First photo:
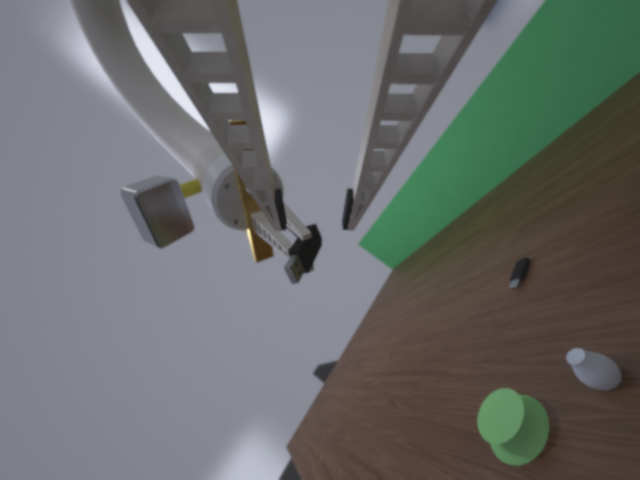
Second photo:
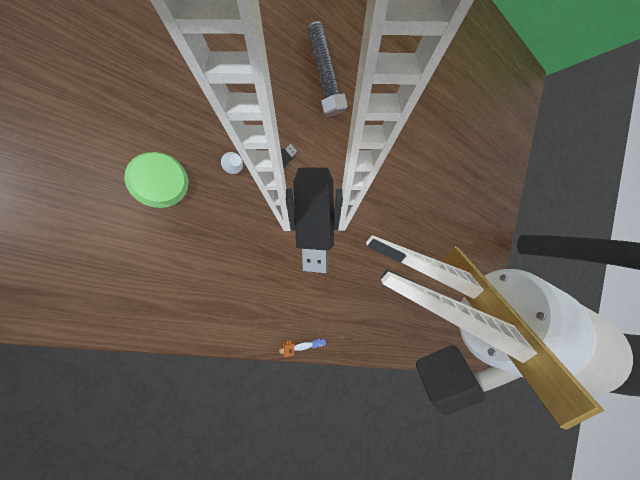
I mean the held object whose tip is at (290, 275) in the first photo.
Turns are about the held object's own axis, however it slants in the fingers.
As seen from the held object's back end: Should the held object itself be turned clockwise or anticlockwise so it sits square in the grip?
anticlockwise
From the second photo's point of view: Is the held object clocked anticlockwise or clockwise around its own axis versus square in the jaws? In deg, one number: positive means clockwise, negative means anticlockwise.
+18
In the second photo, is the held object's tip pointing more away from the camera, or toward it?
away
